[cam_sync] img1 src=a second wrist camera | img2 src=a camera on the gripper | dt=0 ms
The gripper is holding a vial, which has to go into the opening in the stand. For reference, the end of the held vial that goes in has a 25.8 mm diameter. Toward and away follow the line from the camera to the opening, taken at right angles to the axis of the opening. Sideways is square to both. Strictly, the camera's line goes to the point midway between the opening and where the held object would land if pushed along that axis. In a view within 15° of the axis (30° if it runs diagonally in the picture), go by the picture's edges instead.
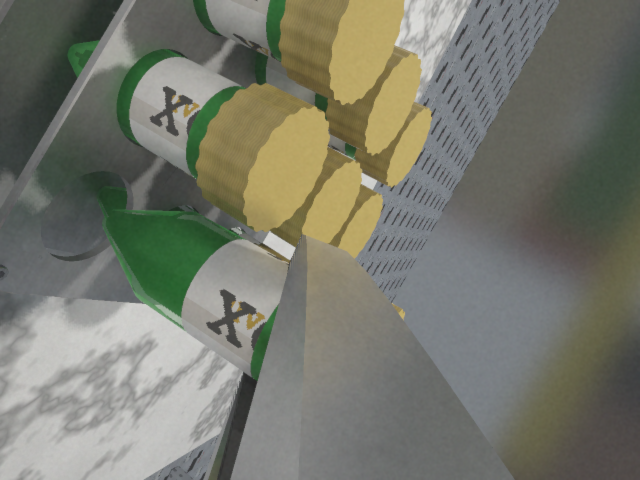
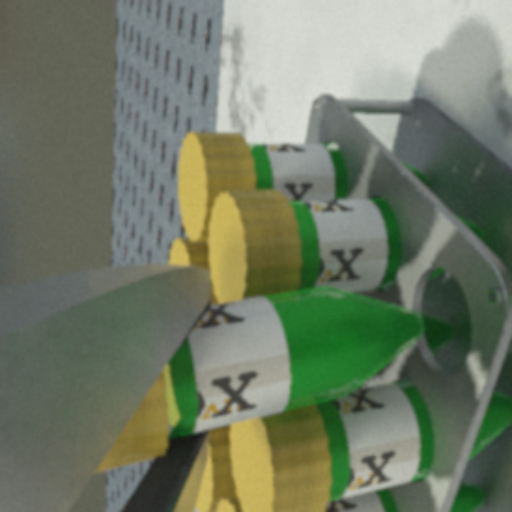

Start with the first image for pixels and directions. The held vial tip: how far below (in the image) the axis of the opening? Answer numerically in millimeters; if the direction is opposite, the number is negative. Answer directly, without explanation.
-2.7

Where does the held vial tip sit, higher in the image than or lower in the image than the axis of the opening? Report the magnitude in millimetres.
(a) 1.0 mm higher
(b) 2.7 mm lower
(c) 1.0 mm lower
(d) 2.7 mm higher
d

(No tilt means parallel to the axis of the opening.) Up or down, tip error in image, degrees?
Down 3°

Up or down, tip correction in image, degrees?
Up 3°

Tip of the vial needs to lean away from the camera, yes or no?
No

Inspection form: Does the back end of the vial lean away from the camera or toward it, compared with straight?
The back end leans 2° toward the camera.

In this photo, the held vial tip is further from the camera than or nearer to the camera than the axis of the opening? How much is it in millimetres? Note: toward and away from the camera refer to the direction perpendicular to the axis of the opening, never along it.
Further, 1.8 mm

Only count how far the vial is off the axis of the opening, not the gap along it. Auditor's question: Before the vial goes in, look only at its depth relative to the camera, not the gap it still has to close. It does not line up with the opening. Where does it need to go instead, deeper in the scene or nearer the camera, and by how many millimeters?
Nearer the camera, 1.8 mm
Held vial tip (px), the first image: [112, 220]
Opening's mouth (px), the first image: [90, 217]
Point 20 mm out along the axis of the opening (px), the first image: [140, 254]
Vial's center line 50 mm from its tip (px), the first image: [256, 309]
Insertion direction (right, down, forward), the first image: [-0.80, -0.48, 0.35]
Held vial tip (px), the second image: [418, 324]
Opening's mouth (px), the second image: [440, 321]
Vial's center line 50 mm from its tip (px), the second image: [223, 363]
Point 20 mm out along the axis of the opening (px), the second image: [369, 330]
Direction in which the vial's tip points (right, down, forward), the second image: [0.88, -0.09, 0.47]
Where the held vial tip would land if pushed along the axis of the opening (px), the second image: [433, 322]
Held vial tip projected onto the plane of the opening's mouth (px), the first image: [101, 212]

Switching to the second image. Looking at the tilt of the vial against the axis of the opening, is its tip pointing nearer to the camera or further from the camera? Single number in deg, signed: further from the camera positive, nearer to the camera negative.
-1

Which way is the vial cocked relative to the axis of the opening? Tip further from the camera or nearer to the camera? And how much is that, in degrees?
Nearer, 1°
